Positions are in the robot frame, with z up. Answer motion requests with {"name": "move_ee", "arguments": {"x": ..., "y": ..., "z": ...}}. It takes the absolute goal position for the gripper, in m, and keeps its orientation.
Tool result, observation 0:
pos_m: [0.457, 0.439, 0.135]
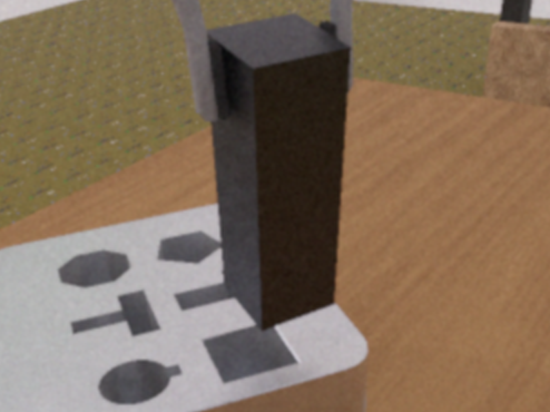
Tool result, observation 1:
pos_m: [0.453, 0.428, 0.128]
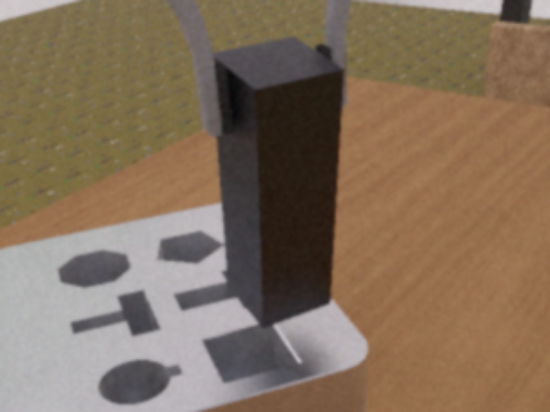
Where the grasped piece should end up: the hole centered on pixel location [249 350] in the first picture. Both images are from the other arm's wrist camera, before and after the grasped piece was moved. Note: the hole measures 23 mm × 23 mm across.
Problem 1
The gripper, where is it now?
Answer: [0.453, 0.428, 0.128]

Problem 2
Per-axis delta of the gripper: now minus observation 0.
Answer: [-0.004, -0.011, -0.007]
